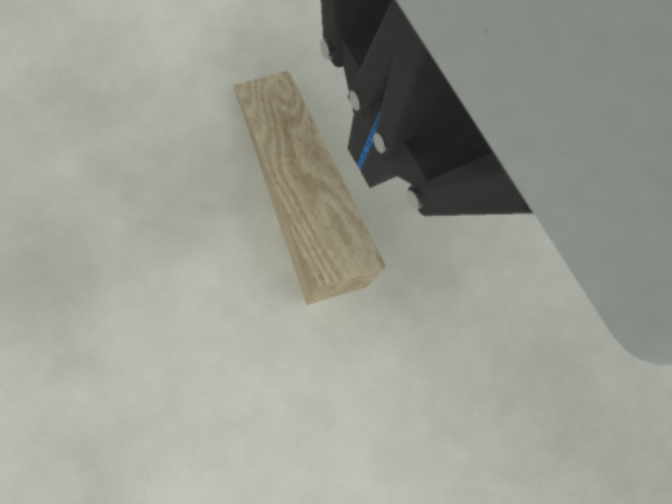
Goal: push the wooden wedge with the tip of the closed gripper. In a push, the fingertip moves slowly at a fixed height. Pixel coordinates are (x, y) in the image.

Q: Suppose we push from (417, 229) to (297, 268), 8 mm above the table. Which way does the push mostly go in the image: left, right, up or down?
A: left

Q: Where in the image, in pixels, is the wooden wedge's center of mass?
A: (309, 202)

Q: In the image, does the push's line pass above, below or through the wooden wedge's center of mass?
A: Below it

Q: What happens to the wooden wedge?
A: It slides, and turns clockwise by about 40° (seen from above).
